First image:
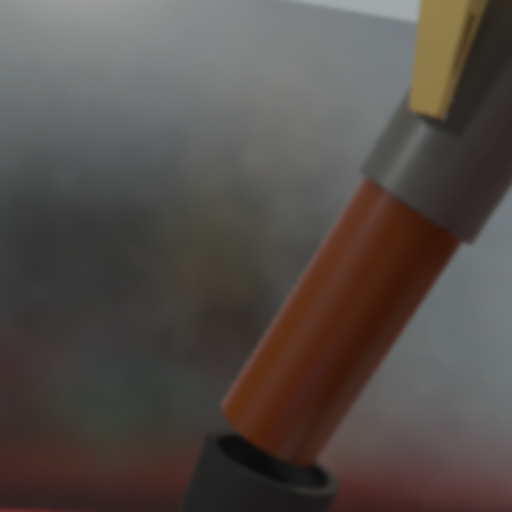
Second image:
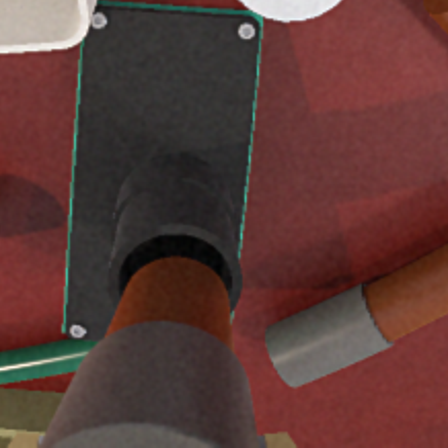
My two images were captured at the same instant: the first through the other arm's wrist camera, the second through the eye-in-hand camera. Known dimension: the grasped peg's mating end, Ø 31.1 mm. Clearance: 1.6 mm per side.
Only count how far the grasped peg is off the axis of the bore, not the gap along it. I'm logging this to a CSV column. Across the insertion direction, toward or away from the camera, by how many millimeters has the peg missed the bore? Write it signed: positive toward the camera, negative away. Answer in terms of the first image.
-1.6
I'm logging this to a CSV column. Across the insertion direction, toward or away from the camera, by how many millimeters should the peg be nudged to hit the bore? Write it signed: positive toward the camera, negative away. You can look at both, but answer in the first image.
1.6
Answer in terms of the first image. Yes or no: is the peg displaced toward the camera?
No
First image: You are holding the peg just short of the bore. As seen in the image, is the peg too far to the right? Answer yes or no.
No
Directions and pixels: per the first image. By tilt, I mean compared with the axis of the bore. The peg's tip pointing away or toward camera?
away
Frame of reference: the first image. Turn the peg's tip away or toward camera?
toward
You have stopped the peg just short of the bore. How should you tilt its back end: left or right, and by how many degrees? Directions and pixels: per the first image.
Left, 11°
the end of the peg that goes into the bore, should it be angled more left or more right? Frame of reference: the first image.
right
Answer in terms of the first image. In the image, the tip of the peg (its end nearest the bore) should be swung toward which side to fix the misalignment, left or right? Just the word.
right
